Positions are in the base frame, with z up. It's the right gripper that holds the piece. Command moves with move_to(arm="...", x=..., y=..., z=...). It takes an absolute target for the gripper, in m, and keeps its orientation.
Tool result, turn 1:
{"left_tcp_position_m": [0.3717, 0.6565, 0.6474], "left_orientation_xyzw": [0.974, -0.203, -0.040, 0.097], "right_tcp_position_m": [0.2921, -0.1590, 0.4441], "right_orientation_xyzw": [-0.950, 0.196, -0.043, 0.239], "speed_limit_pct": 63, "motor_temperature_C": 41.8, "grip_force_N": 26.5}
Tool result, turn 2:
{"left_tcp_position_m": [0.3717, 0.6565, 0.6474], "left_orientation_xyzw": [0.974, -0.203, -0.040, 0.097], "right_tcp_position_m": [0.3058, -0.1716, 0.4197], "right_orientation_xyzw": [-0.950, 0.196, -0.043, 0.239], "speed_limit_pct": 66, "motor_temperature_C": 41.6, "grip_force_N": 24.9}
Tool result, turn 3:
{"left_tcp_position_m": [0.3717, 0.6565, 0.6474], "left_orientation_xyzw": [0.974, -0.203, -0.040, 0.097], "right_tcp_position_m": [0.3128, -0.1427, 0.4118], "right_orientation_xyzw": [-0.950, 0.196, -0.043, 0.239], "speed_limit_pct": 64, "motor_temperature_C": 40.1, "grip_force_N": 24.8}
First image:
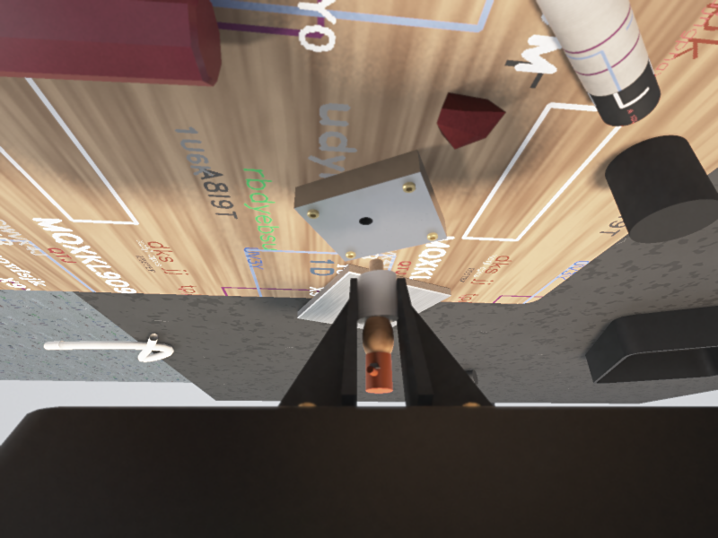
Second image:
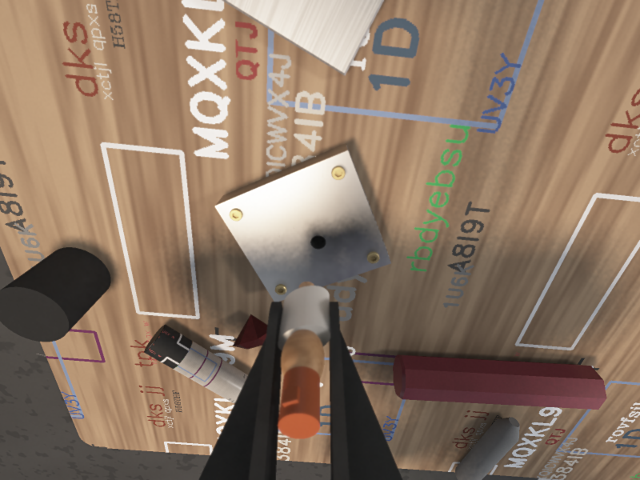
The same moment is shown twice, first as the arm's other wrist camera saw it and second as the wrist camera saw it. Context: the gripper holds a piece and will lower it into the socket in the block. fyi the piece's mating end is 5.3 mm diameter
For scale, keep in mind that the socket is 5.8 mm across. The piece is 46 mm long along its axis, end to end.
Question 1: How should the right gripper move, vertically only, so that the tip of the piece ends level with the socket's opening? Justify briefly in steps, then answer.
Now at [0.3128, -0.1427, 0.4118]
Move by [0.0000, 0.0000, -0.0215]
x: 0.3128 + 0.0000 = 0.3128
y: -0.1427 + 0.0000 = -0.1427
z: 0.4118 - 0.0215 = 0.3903
Answer: move_to(arm="right", x=0.3128, y=-0.1427, z=0.3903)
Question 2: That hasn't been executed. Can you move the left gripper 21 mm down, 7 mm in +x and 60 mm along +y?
move_to(arm="left", x=0.3787, y=0.7165, z=0.6264)
